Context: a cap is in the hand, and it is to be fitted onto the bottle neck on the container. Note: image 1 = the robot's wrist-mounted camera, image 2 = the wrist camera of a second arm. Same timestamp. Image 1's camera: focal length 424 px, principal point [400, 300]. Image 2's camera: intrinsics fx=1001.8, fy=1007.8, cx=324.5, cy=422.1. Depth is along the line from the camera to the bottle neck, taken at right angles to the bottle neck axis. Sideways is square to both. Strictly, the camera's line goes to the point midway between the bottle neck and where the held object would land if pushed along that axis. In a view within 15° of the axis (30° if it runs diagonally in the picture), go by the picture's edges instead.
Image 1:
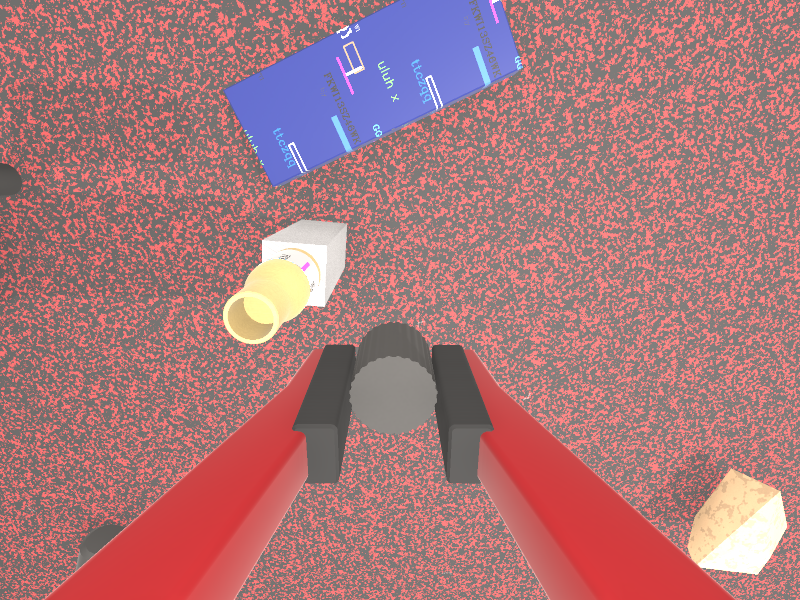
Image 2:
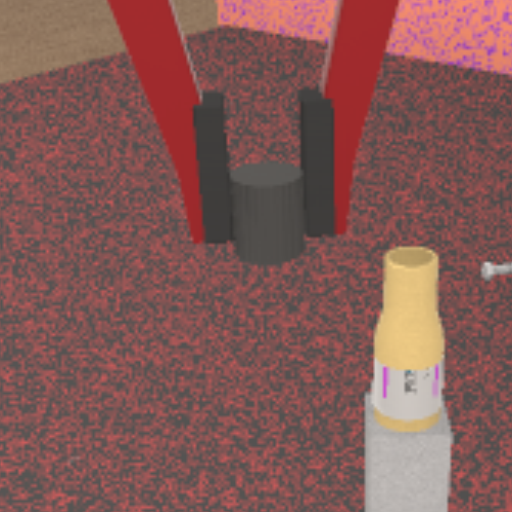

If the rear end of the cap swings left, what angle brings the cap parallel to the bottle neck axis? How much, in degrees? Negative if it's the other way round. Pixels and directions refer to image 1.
0
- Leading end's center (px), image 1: [393, 355]
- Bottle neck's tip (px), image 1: [250, 318]
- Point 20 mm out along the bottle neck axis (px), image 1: [219, 350]
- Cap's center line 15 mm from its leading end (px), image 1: [393, 383]
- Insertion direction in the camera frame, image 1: [-0.01, -0.29, 0.96]
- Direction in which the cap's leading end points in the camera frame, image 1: [-0.01, -0.29, 0.96]
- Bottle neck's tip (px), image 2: [411, 256]
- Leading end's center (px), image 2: [270, 249]
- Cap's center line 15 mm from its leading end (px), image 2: [267, 195]
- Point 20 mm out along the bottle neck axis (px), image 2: [413, 182]
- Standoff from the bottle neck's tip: 0 mm
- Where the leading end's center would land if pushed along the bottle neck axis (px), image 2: [270, 250]
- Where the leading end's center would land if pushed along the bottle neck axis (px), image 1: [393, 355]
